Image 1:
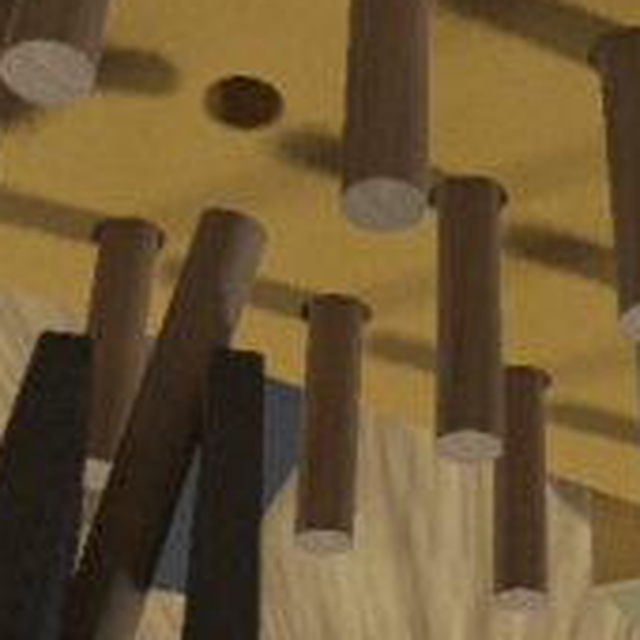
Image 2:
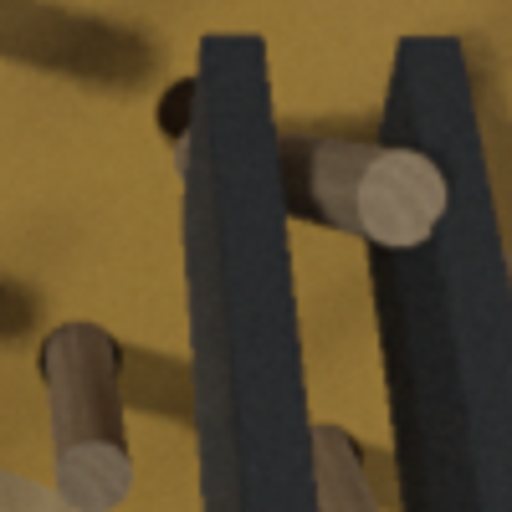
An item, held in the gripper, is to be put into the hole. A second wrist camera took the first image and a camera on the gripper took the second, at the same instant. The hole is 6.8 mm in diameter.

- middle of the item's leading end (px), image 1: (233, 226)
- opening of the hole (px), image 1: (242, 105)
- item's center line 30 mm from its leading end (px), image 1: (114, 576)
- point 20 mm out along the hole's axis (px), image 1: (222, 298)
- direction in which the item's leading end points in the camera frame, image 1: [0.29, -0.91, 0.31]
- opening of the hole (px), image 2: (197, 117)
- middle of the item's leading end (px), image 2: (210, 158)
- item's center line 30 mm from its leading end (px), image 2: (356, 189)
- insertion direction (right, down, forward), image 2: [0.00, -0.26, 0.97]
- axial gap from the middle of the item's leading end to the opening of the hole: 13.2 mm
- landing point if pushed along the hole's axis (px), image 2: (193, 120)
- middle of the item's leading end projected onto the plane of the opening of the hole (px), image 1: (246, 103)

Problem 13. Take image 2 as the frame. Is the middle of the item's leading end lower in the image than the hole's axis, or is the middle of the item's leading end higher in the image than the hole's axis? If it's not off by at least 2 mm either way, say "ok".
ok

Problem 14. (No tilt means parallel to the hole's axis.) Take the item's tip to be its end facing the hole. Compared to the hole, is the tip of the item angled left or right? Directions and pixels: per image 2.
Left.

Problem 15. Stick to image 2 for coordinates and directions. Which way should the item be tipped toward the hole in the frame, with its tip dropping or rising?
rising

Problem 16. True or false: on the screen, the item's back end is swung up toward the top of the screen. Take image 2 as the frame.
True

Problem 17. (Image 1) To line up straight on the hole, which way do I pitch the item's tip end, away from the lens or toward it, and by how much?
Away from the lens, 10°

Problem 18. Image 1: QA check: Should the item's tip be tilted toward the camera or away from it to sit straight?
The tip should be tilted 10° away from the camera.
